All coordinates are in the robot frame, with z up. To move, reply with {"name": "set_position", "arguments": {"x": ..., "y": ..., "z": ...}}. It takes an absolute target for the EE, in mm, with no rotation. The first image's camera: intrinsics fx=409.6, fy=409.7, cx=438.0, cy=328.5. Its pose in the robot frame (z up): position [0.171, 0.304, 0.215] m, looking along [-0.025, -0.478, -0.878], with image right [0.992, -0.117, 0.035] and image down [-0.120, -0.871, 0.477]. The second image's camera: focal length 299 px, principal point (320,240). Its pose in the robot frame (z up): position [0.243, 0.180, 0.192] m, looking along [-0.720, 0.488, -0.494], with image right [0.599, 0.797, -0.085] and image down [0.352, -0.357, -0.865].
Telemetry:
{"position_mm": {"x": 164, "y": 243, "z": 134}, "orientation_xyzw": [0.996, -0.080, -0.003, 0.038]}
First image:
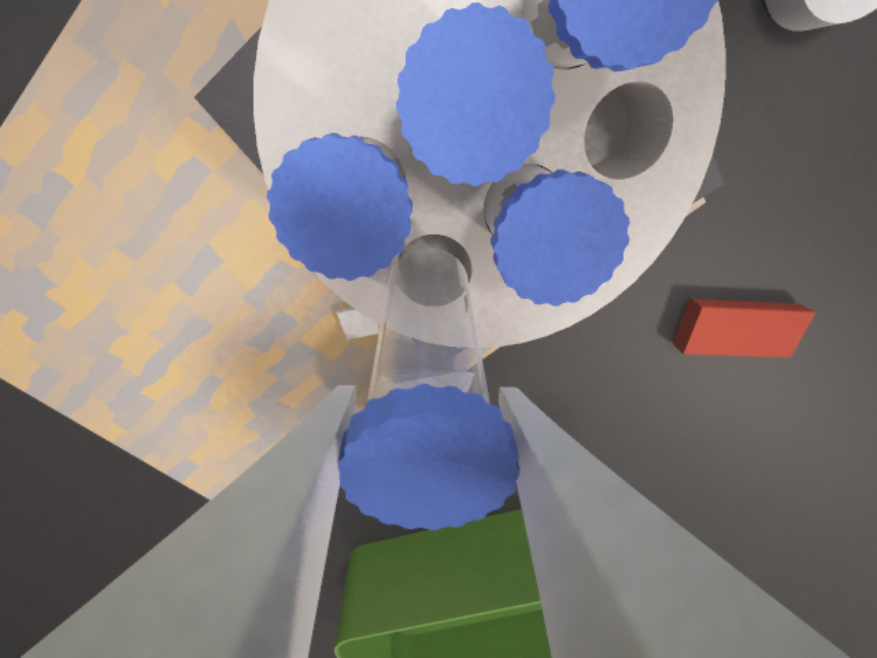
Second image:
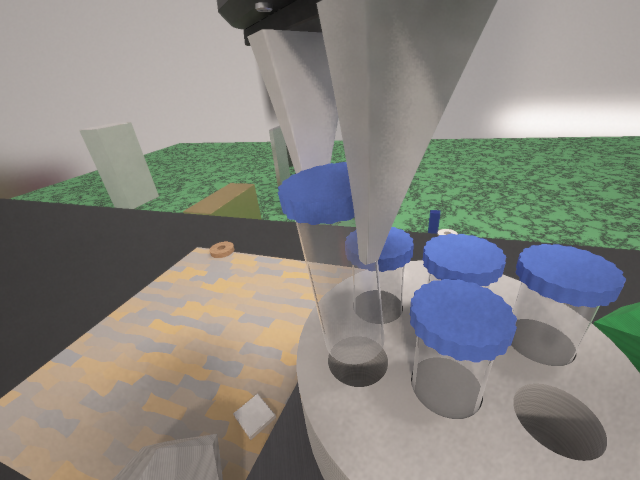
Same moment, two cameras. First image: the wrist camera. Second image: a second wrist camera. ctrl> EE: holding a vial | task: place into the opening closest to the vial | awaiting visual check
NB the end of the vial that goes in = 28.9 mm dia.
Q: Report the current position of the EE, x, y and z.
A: {"x": 164, "y": 243, "z": 134}
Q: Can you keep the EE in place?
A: {"name": "set_position", "arguments": {"x": 164, "y": 243, "z": 134}}
